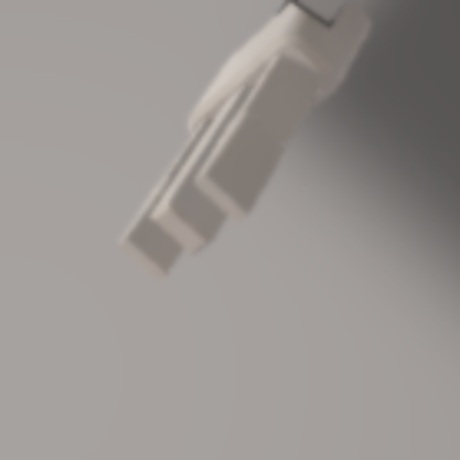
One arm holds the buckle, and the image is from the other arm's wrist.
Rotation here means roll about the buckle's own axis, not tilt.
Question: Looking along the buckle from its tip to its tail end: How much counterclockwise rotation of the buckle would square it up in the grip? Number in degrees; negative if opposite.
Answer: +12
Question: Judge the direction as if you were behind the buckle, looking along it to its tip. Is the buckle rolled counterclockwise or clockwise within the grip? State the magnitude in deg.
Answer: counterclockwise, 12°
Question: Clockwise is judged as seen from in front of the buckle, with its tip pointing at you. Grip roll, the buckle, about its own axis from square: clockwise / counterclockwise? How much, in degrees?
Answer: clockwise, 12°
